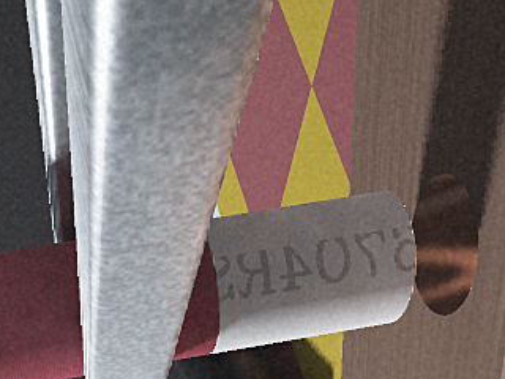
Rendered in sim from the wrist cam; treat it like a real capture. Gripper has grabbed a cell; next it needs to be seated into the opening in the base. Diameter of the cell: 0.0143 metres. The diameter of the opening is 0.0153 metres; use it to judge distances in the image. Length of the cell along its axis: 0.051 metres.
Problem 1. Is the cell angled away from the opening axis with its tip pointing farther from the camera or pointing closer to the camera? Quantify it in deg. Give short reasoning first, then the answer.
If it were straight, the cell would be seen about 65° from end-on
It's seen about 65° from end-on
Its rear end leans 65 - 65 = 0°
Answer: 0 degrees

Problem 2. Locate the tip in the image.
(388, 258)

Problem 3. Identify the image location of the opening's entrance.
(441, 246)

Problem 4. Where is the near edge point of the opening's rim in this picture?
(478, 240)

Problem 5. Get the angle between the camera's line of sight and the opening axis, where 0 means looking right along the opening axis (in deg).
62

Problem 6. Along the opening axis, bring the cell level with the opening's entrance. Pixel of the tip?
(440, 249)
